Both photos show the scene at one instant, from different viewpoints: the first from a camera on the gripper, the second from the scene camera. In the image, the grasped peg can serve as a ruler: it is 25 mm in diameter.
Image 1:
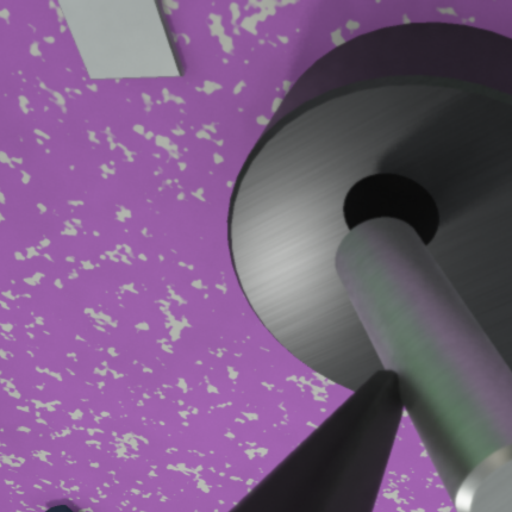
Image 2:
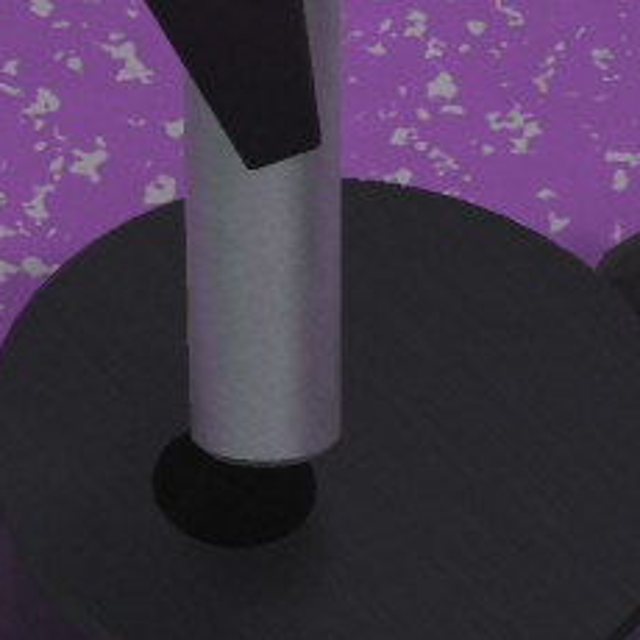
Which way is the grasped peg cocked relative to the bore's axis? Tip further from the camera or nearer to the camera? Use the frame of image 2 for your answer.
nearer
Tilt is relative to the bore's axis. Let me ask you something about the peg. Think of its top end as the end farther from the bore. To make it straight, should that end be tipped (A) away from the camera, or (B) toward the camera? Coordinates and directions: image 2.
B
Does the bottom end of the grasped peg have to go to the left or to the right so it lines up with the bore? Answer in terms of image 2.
left
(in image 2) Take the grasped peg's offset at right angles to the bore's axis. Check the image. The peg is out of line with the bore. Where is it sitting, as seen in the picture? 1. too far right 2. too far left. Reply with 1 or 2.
1
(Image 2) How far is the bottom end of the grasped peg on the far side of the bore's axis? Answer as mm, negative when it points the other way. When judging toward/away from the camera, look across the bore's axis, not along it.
-1.6
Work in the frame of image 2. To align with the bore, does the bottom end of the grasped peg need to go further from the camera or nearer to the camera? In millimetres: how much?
further, 1.6 mm
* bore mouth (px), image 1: (391, 215)
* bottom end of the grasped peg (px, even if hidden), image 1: (376, 252)
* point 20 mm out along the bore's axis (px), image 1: (380, 254)
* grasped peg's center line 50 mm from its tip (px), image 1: (441, 361)
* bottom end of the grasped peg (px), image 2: (265, 442)
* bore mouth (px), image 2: (234, 483)
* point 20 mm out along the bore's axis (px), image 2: (241, 405)
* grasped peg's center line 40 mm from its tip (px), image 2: (263, 210)
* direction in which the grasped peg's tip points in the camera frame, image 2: [0.01, 0.87, 0.48]
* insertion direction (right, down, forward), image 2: [-0.06, 0.56, 0.82]
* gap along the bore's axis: 13.1 mm
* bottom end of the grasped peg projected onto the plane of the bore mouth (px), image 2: (260, 493)
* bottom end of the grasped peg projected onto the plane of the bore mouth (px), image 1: (384, 227)
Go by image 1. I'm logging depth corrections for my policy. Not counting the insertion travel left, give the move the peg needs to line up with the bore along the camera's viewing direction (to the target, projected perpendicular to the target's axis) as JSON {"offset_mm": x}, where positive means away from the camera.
{"offset_mm": -4.8}
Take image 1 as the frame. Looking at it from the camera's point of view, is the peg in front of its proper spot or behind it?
behind
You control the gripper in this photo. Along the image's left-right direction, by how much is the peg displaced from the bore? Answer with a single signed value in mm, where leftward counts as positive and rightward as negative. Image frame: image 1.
+1.1 mm
